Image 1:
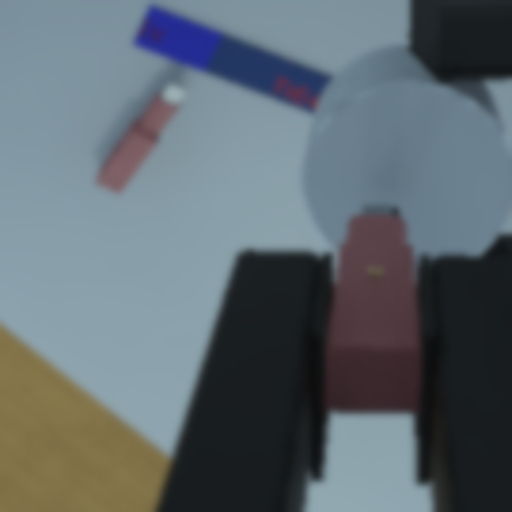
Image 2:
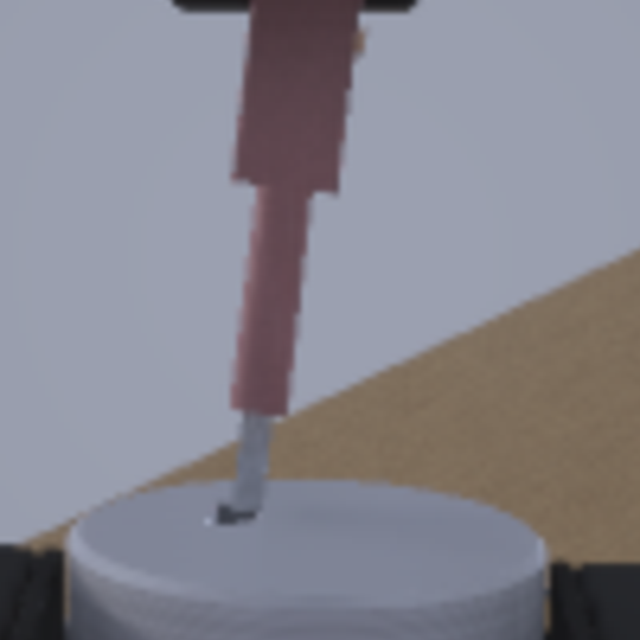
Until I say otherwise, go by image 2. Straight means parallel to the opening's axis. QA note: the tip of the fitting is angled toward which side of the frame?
Left
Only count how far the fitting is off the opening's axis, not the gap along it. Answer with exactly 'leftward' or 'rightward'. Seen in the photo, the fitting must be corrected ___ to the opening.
leftward
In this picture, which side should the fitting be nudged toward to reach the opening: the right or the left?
It should be nudged toward the left.
